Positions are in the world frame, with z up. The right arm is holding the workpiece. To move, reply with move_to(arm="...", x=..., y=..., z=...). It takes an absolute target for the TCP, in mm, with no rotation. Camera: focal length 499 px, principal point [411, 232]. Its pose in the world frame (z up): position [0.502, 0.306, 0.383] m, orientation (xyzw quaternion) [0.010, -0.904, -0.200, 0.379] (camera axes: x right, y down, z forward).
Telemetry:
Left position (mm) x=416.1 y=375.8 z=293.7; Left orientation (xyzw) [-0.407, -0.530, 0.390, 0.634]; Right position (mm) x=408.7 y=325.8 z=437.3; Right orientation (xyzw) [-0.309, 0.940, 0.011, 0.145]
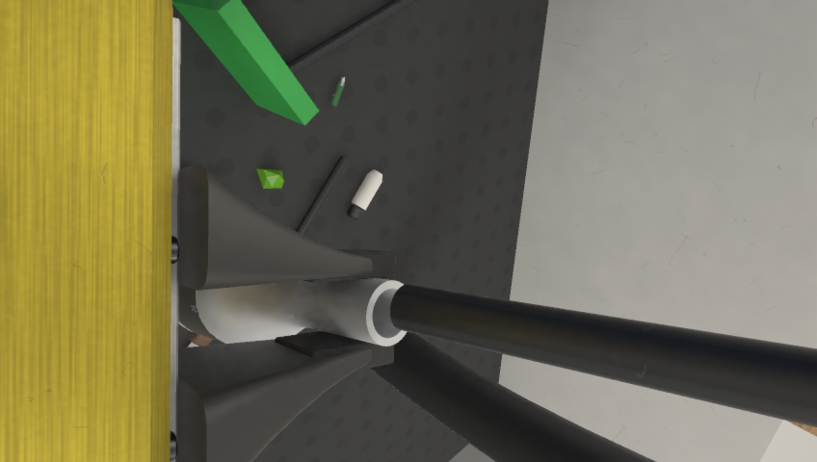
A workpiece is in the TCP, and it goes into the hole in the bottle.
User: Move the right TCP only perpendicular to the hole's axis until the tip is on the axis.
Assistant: move_to(arm="right", x=406.7, y=328.6, z=438.2)
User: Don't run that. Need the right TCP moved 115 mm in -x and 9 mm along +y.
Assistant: move_to(arm="right", x=293.7, y=334.8, z=437.3)
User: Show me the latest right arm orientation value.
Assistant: [-0.309, 0.940, 0.011, 0.145]
